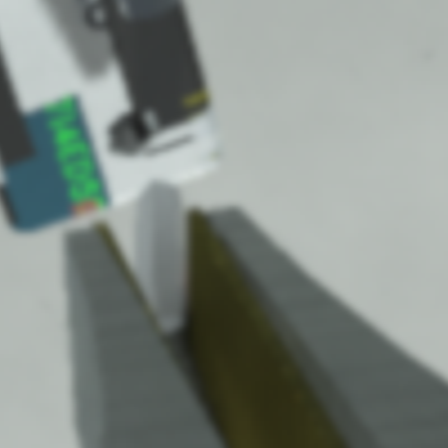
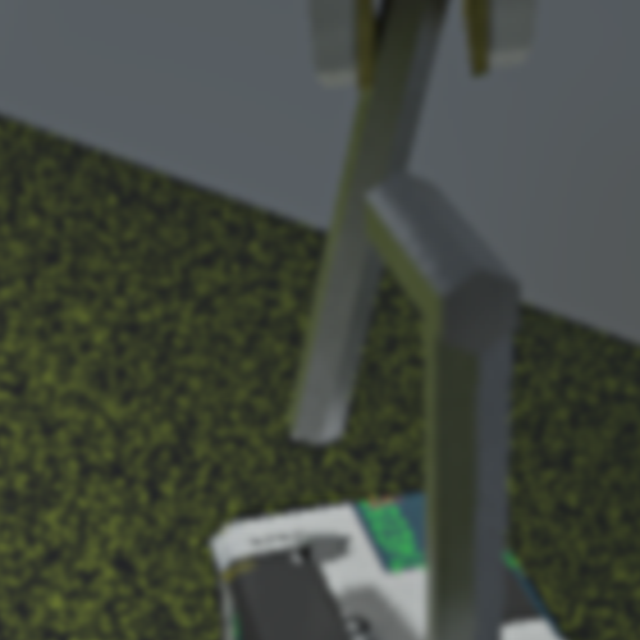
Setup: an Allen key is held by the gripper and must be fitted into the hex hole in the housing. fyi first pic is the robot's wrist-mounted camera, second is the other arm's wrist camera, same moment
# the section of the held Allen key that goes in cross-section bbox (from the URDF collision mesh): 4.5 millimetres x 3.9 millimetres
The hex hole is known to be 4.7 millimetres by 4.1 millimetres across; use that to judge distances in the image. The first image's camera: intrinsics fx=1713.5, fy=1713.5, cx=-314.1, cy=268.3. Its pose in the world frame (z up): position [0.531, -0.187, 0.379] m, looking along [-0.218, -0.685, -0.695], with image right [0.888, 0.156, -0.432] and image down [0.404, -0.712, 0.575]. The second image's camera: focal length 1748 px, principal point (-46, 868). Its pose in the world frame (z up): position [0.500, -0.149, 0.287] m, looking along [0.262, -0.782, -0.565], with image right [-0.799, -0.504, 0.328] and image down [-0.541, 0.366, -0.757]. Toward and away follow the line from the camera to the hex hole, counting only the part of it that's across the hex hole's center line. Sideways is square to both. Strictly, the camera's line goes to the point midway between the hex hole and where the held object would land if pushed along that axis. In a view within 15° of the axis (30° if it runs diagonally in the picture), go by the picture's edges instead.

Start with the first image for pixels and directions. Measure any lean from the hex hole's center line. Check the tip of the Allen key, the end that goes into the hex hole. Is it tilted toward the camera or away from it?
Away from it

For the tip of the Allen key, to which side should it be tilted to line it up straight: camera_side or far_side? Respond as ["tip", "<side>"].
["tip", "camera_side"]

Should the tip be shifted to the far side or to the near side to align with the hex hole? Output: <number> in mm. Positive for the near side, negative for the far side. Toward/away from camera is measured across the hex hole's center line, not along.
3.0

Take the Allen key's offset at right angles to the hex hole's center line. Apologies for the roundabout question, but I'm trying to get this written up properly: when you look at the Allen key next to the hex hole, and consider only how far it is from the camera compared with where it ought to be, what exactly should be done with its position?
Move it closer to the camera
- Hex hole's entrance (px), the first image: (130, 132)
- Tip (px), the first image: (160, 199)
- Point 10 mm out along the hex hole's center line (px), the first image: (156, 176)
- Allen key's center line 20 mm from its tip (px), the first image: (161, 265)
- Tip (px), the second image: (313, 429)
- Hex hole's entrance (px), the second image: (322, 547)
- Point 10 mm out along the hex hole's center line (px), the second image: (318, 434)
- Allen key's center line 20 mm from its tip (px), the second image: (366, 202)
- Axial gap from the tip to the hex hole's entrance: 9.0 mm
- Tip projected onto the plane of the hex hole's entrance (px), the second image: (317, 530)
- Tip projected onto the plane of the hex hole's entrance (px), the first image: (136, 160)

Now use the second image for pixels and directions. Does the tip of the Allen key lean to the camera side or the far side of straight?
It leans to the far side, by 13°.

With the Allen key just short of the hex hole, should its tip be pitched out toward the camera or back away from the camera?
Out toward the camera
